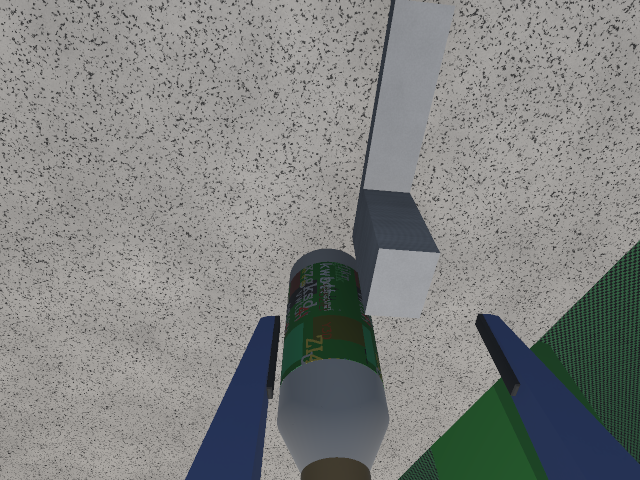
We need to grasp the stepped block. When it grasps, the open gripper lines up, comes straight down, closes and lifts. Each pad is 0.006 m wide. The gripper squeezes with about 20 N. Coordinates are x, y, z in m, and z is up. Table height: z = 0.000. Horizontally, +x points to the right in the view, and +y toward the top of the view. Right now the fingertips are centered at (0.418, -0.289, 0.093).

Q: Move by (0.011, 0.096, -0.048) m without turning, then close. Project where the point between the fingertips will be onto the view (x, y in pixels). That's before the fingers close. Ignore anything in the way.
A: (410, 40)

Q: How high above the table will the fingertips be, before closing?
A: 0.046 m

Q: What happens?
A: The fingers miss it, and close on air.
